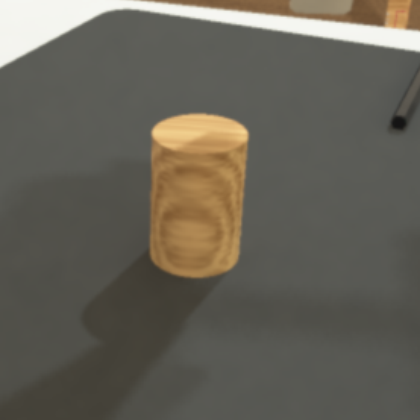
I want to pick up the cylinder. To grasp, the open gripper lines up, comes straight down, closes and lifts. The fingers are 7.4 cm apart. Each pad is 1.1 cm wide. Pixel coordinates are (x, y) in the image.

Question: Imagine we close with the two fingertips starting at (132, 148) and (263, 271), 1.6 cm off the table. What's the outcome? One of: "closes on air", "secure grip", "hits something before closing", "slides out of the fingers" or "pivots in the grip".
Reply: secure grip
